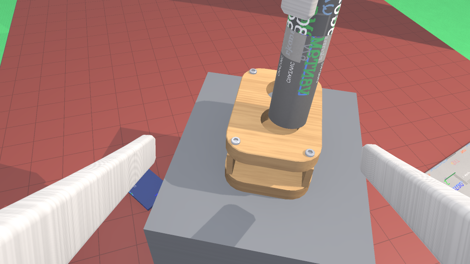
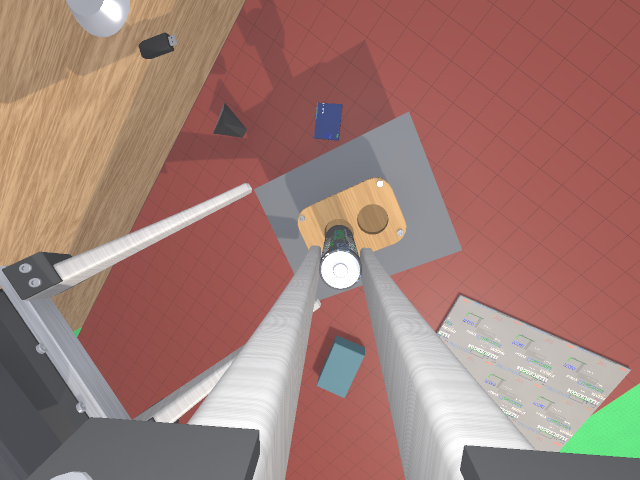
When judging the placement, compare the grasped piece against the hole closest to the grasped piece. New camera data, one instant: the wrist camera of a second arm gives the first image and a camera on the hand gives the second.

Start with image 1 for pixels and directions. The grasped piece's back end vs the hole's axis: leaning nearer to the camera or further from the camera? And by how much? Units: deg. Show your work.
If it were straight, the grasped piece would be seen about 48° from end-on
It's seen about 55° from end-on
Its back end leans 55 - 48 = 7° further from the camera, so its leading end points nearer to the camera
=> Further, 7 deg
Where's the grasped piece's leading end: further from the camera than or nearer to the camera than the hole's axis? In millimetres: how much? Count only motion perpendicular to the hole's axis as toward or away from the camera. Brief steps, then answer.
Image 1: leading end at (287, 117), hole at (280, 120)
Image 2: leading end at (339, 238), hole at (338, 233)
Let g be the gap along the axis, d the offset away from image 1's camera, and s the offset to the right in image 1
s ≈ 2.7 mm
In image 1 it looks 1.9 mm out along the axis: 0.74 g + 0.68 d - 0.01 s = 1.9
In image 2 it looks 2.7 mm out along the axis: 0.24 g - 0.76 d + 0.6 s = 2.7
Solving: g = 3.0 mm, d = -0.5 mm
=> Nearer, 0.5 mm
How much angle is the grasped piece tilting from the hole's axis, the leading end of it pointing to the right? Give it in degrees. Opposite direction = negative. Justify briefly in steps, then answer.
Leading end at (287, 117)
30 mm back along its center line: (301, 60)
If it were straight, that would be at (298, 64)
The difference has a component of 2.4 px to the right
At about 2.43 px/mm, that's 2.4 / 2.43 = 1.0 mm
Its back end leans asin(1.0 / 30) = 2° that way, so its leading end points to the left
=> -2
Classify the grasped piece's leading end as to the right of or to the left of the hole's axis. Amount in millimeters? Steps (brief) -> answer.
Leading end at (287, 117), hole at (280, 120)
Gap along the axis ≈ 3.0 mm
Pushed straight in, it lands at (286, 122)
Its miss has a component of 5.7 px to the right
Scale that way ≈ 2.09 px/mm
Offset = 5.7 / 2.09 = 2.7 mm
=> Right, 2.7 mm
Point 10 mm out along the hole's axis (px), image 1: (283, 104)
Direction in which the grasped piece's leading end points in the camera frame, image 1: [-0.10, 0.78, 0.62]
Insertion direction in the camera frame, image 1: [-0.04, 0.70, 0.71]
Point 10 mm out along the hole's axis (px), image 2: (336, 236)
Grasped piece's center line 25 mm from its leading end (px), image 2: (339, 247)
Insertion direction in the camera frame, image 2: [0.19, -0.23, 0.96]
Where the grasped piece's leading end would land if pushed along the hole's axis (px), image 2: (339, 237)
